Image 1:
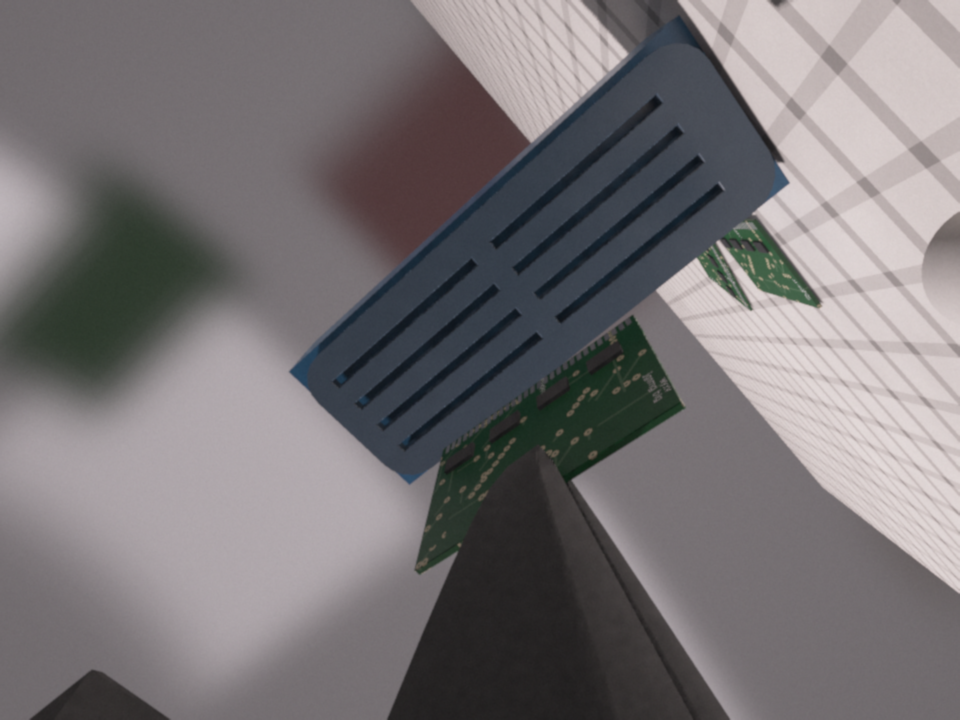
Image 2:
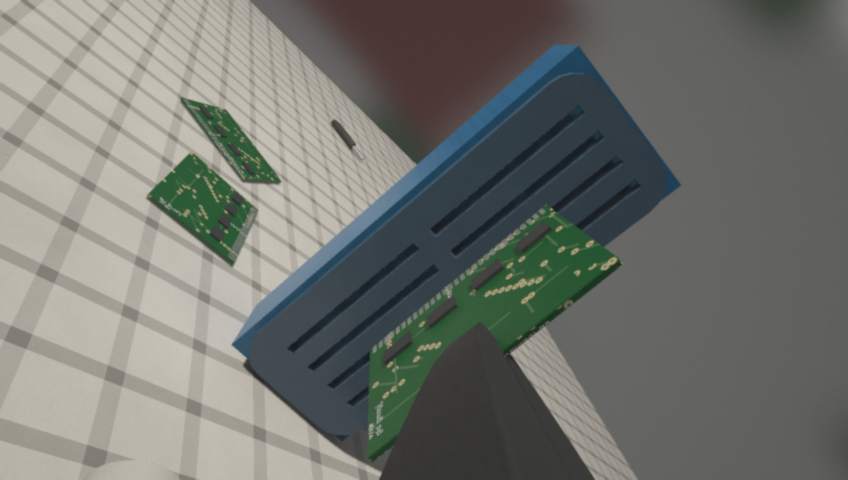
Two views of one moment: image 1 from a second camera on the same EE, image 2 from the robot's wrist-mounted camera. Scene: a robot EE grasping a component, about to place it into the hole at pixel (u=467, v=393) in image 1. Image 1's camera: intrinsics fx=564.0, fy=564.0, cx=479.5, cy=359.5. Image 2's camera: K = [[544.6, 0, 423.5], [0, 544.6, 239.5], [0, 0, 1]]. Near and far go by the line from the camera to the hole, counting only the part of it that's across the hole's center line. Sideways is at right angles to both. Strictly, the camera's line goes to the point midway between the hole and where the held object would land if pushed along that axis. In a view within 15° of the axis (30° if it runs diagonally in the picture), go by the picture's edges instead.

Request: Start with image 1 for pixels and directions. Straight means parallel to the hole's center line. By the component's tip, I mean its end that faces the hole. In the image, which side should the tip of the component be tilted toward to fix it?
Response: Left

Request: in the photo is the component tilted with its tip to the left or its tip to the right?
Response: right

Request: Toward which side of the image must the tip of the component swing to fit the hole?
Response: Left

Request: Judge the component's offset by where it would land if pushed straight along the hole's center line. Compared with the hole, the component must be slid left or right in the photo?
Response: Left

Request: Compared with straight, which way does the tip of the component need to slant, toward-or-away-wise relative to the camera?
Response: Away from the camera

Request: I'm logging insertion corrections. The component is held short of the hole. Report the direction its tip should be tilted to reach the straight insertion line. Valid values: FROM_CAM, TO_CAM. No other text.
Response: FROM_CAM

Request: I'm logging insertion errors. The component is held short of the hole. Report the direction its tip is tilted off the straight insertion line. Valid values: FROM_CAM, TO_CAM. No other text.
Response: TO_CAM

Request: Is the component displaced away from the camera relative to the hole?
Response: No

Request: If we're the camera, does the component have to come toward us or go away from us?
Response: away from us

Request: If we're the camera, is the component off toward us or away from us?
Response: toward us
